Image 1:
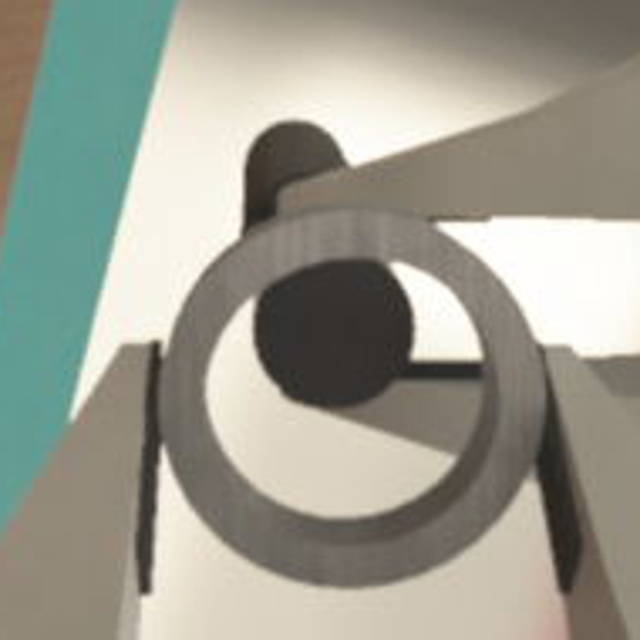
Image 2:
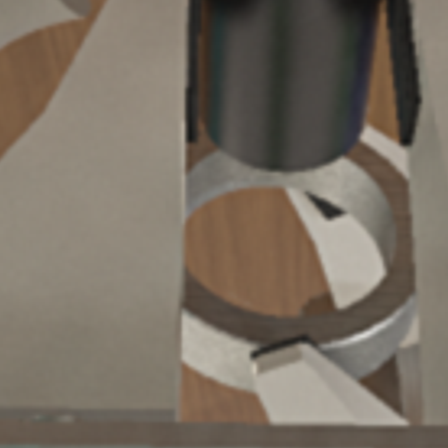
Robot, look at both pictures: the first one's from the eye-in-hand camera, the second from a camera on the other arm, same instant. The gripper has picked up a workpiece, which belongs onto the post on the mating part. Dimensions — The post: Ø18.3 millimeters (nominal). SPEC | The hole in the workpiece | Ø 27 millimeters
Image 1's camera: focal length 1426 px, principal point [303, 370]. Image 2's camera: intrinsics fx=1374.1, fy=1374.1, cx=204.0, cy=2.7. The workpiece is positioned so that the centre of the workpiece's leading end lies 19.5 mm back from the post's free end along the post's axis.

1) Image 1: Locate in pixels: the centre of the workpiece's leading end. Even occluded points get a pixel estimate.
[345, 384]

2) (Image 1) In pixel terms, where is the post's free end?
[334, 330]

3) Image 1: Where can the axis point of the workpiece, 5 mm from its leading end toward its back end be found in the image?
[349, 395]

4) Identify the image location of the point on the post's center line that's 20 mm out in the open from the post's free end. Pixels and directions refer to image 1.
[345, 375]

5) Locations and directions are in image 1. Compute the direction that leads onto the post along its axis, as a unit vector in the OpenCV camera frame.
[-0.03, -0.25, 0.97]

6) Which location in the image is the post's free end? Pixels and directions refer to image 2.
[282, 109]

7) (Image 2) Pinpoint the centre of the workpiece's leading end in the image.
[283, 222]

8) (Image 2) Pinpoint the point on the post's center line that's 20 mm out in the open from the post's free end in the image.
[274, 225]

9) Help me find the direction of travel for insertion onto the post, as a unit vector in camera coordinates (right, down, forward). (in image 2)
[0.01, -0.74, -0.67]

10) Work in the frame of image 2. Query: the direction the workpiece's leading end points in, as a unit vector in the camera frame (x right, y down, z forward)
[0.06, -0.75, -0.66]

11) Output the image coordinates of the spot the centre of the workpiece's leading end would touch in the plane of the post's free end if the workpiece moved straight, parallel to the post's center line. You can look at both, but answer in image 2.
[292, 109]

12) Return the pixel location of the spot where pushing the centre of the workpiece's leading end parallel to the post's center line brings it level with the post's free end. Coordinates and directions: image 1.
[334, 339]

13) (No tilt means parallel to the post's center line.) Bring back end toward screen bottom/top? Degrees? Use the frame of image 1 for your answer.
Toward screen bottom, 3°

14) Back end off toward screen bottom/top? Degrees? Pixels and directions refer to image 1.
Toward screen top, 3°

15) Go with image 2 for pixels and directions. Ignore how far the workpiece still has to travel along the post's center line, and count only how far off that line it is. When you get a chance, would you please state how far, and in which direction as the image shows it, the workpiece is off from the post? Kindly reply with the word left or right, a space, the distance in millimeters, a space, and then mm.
right 1.0 mm

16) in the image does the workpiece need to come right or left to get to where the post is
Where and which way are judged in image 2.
left
